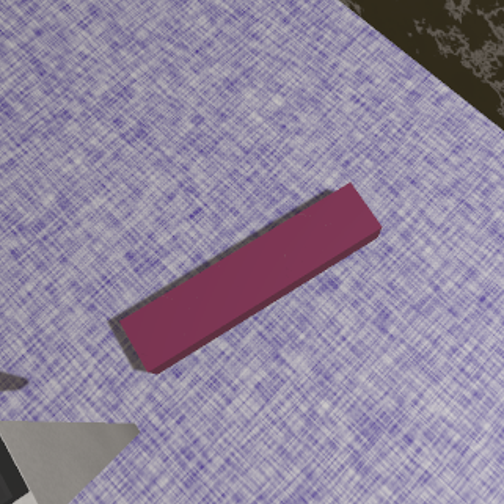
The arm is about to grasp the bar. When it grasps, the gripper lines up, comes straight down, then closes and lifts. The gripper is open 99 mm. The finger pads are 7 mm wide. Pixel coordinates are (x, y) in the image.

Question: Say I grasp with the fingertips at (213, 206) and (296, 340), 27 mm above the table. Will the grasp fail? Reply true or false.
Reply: true
